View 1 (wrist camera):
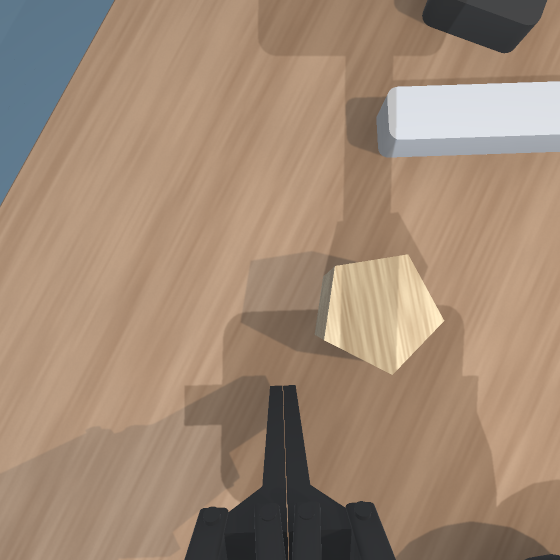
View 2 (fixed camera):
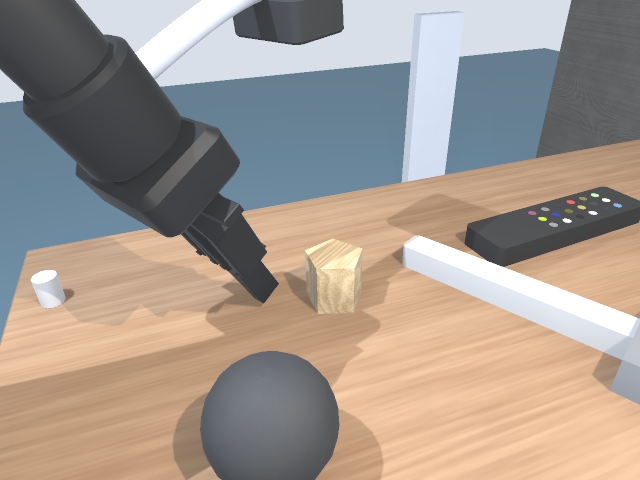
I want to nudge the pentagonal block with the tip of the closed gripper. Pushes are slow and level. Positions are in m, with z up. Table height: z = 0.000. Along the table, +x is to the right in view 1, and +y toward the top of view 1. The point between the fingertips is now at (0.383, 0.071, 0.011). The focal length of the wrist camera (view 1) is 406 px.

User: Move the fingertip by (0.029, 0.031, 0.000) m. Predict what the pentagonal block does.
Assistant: It slides along with almost no turn.

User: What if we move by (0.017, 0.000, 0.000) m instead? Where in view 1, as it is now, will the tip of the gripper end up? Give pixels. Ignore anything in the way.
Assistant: (325, 404)

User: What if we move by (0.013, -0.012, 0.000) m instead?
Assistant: (315, 434)

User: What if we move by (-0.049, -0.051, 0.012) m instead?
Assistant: (148, 552)

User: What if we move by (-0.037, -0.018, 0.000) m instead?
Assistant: (191, 451)
